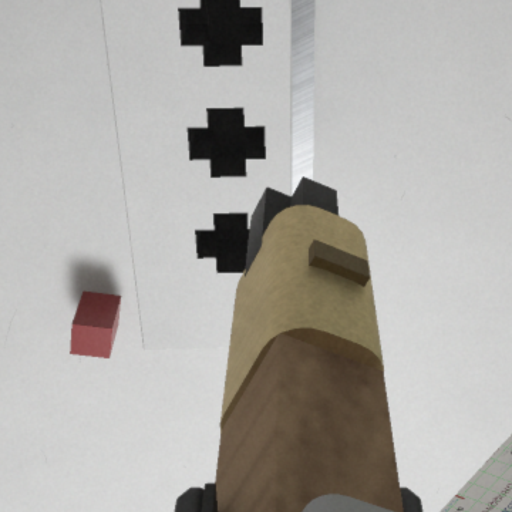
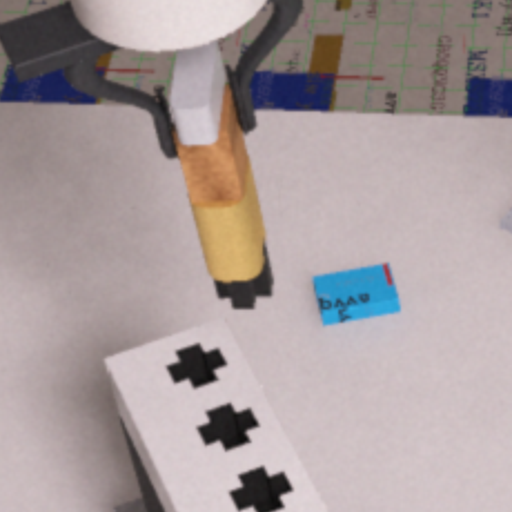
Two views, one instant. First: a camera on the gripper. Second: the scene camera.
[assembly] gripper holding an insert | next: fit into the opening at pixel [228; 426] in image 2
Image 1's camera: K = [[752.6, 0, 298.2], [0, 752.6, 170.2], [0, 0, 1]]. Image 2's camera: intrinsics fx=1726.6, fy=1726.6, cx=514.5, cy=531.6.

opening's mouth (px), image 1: [226, 143]
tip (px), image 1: [299, 216]
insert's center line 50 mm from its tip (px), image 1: [300, 385]
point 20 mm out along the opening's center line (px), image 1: [223, 176]
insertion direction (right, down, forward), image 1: [-0.04, -0.47, 0.88]
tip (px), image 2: [246, 290]
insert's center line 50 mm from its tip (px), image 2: [221, 186]
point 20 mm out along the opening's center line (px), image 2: [220, 391]
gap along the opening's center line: 55.7 mm
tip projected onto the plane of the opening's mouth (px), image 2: [264, 393]
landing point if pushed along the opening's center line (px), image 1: [291, 112]
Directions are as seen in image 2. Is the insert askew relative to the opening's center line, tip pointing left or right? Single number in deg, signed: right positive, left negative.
+2
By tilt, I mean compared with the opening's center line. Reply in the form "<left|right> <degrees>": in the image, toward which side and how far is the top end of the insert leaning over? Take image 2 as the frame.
left 2
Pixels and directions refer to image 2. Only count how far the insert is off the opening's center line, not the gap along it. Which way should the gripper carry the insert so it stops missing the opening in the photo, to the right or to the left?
It should carry it to the left.
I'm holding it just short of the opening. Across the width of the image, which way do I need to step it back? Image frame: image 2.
To the left.
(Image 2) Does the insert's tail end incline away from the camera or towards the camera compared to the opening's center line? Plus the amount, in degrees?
towards, 1°
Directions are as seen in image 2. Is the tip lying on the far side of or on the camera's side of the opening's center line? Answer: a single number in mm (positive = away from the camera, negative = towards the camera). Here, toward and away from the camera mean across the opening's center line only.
+13.0
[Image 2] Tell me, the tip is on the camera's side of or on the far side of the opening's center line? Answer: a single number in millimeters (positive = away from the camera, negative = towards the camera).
+13.0
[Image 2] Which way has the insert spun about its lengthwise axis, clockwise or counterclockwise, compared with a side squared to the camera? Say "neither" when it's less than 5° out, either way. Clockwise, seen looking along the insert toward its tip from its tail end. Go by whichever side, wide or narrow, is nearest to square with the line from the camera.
clockwise
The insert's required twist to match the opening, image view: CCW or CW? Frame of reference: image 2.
CCW
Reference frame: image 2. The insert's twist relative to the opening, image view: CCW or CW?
CW
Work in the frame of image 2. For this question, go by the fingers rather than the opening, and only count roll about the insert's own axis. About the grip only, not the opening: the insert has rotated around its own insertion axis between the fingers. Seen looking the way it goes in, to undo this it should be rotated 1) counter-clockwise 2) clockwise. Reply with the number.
1
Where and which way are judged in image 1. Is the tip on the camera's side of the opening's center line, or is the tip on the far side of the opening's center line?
camera's side
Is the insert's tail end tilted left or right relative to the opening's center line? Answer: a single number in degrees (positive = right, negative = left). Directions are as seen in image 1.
-2
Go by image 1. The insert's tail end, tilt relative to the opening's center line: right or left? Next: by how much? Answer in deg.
left, 2°
